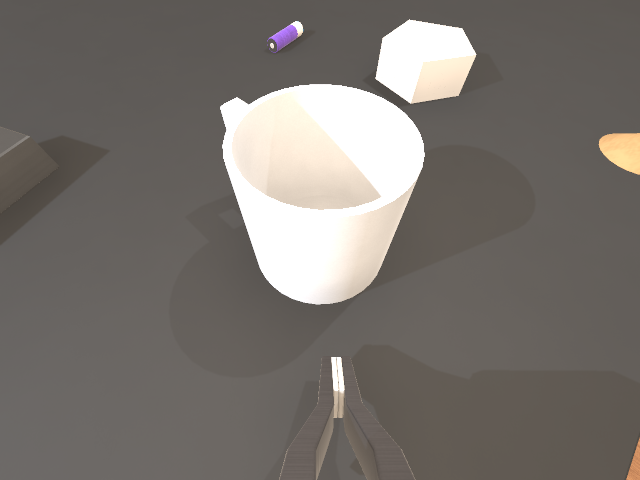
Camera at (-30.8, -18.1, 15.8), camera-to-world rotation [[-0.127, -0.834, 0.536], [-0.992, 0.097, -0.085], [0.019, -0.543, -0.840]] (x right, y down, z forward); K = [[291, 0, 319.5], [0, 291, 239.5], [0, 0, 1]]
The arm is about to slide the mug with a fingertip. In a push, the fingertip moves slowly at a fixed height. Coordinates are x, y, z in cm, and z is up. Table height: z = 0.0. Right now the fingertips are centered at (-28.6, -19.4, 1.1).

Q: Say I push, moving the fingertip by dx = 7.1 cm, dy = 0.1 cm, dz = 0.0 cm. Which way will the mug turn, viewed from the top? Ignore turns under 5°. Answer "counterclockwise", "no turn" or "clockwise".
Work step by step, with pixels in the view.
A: The push goes from (335, 369) to (315, 241).
In the view, it goes mostly up.
The center of mass is at (313, 204). Projected to the push's height, it's at (313, 228).
The push's line passes through the center of mass.
Pushing up, through the center of mass, slides it with almost no turn.
Answer: no turn
